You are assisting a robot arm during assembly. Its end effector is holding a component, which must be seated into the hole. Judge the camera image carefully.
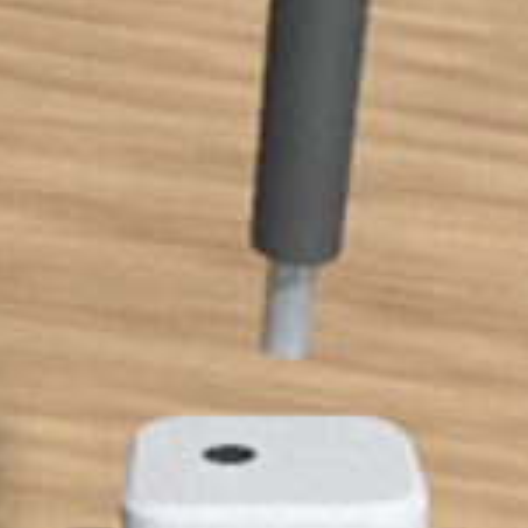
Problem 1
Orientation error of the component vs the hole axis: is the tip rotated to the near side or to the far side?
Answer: far side

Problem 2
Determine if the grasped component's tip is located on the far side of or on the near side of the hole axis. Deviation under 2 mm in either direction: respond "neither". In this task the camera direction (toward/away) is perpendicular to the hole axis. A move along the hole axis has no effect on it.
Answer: neither

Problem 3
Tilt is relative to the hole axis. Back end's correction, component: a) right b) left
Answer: b

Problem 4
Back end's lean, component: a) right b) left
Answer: a

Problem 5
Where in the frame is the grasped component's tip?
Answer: [285, 348]

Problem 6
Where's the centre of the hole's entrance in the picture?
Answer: [229, 454]

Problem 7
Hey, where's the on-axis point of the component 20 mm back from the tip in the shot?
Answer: [303, 158]

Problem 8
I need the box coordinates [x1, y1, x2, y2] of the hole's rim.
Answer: [201, 444, 257, 464]

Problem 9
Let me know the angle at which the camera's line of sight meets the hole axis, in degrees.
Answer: 69°

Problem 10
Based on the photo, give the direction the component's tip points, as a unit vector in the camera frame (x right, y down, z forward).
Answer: [-0.07, 0.86, 0.50]

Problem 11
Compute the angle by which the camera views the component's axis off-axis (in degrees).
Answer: 67°

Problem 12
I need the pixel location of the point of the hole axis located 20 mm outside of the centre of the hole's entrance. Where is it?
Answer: [229, 270]

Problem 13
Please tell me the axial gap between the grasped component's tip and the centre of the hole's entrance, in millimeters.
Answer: 12 mm

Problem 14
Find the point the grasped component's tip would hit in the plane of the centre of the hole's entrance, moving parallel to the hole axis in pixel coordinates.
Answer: [283, 453]

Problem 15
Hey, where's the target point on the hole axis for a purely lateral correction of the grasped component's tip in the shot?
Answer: [229, 349]

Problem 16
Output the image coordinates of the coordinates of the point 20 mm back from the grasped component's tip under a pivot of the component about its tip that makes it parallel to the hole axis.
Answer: [287, 152]
